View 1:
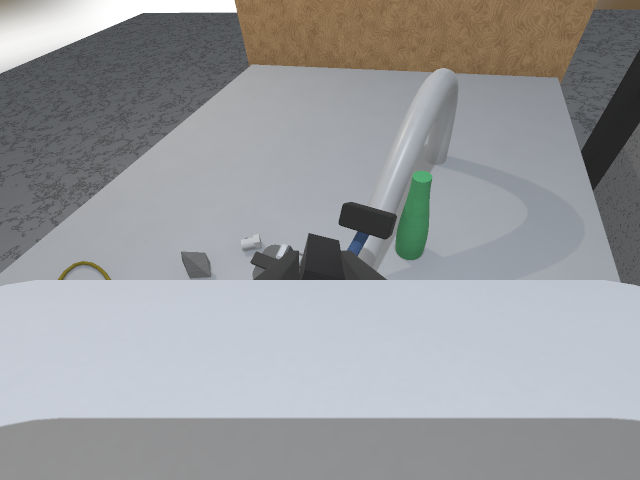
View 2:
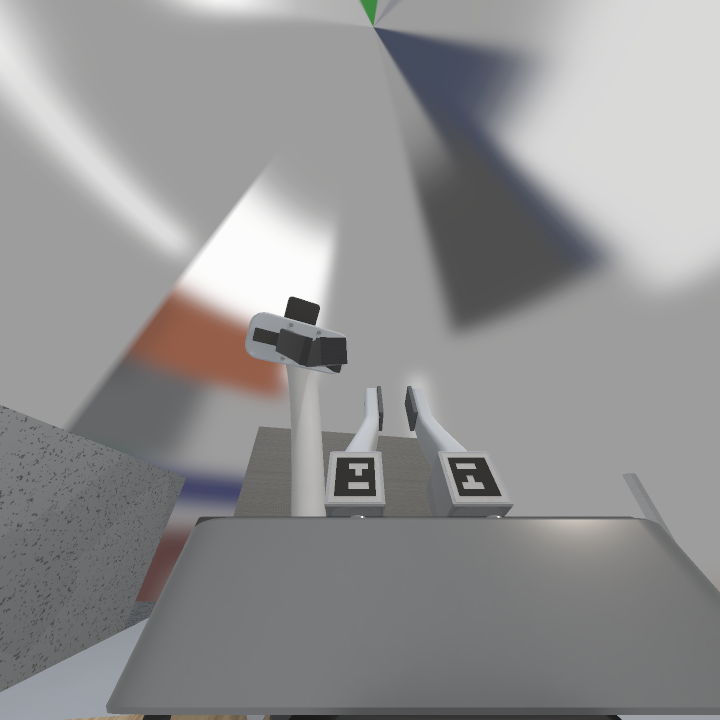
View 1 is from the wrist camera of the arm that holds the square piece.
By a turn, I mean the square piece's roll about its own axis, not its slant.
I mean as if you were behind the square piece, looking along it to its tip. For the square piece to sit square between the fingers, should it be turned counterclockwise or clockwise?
Counterclockwise

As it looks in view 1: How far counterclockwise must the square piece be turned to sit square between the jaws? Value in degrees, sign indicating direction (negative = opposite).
14

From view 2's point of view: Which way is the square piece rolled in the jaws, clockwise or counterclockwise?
Counterclockwise
